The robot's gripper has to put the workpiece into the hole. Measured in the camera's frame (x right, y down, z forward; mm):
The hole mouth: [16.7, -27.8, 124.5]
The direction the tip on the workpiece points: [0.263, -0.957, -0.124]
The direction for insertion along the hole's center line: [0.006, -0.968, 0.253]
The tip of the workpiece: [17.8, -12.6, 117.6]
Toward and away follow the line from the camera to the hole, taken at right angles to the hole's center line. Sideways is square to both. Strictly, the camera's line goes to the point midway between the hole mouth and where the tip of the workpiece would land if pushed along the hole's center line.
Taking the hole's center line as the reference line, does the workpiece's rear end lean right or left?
Left

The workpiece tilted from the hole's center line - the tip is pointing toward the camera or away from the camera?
Toward

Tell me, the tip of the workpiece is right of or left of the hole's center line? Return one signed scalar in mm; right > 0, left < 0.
+1.6

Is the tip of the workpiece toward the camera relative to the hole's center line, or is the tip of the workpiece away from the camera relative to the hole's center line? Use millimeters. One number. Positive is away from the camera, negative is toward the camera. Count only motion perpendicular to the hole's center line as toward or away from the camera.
-2.7
